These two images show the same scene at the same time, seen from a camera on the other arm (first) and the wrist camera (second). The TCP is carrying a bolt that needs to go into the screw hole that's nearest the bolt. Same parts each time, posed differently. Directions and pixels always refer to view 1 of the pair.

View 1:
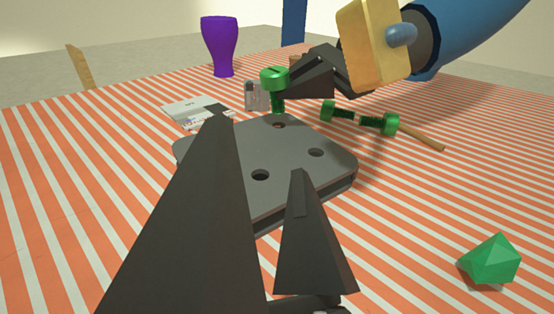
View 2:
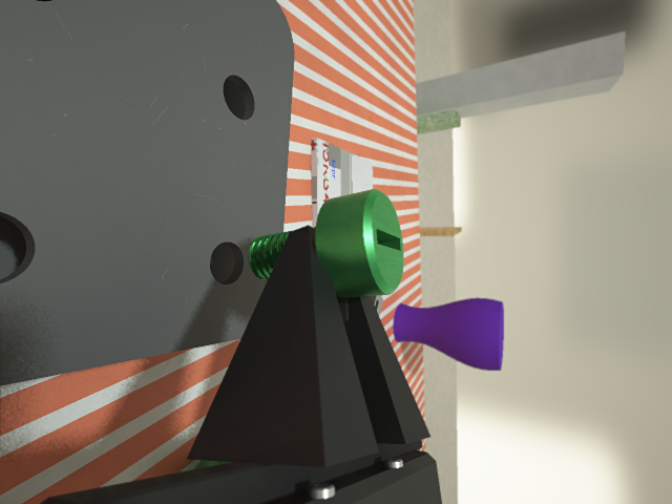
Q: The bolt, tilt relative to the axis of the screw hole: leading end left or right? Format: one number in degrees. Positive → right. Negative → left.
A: 8

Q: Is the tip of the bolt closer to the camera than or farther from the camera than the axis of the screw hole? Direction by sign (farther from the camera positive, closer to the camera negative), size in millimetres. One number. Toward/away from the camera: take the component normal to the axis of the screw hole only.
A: -2.2

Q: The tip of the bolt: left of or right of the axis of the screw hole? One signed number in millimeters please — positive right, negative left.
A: -1.0
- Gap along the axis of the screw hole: 18.6 mm

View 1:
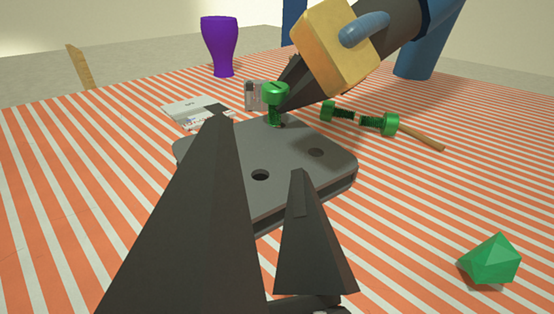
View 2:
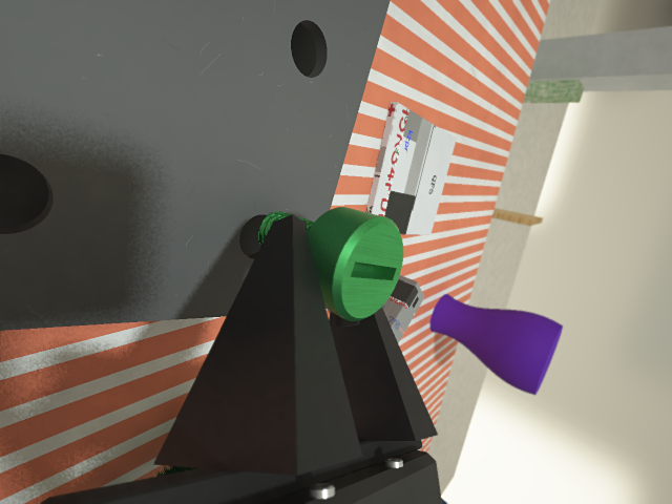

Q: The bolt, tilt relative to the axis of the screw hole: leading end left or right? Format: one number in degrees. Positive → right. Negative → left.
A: 0

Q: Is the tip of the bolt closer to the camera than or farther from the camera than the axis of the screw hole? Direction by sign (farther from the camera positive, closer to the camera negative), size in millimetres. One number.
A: 3.1

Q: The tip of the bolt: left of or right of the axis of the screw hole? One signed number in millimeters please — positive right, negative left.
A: -5.7
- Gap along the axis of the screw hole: 0.3 mm

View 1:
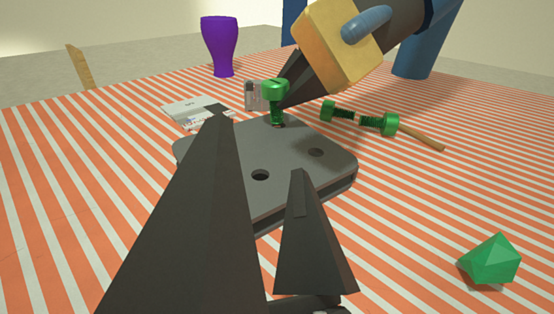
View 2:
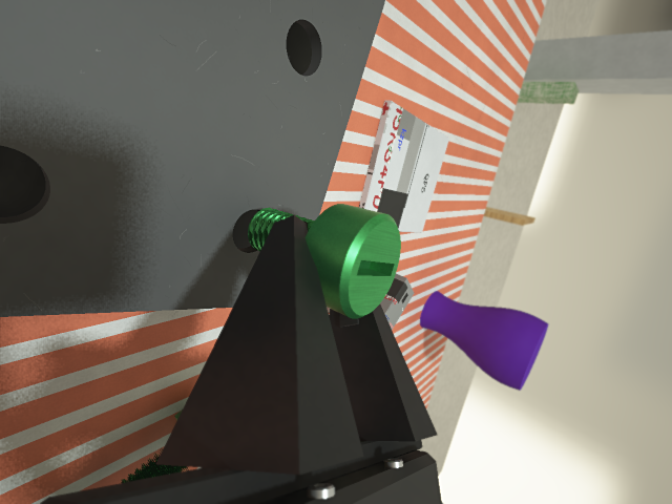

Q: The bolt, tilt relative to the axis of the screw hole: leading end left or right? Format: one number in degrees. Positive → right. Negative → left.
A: 5

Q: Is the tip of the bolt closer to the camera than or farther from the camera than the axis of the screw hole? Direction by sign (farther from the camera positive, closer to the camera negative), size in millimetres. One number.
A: -0.9

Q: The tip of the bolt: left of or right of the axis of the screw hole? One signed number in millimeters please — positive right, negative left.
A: -2.3
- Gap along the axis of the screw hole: 5.1 mm

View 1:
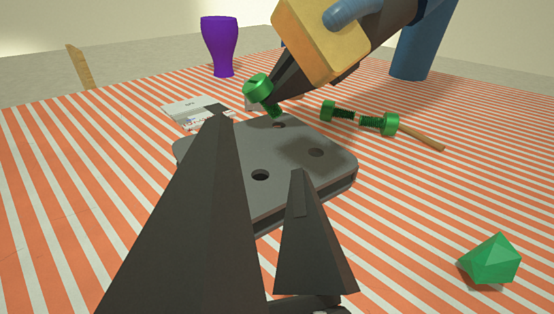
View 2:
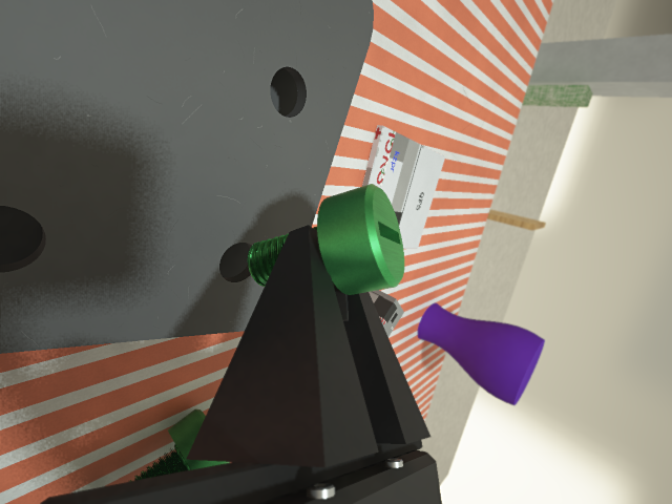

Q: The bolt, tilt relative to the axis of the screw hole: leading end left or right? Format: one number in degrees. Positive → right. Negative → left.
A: 34

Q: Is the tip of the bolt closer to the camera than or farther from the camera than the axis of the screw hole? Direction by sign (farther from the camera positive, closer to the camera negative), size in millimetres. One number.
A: -4.9

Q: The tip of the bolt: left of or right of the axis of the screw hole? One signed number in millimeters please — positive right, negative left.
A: -2.5
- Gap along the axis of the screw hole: 16.1 mm
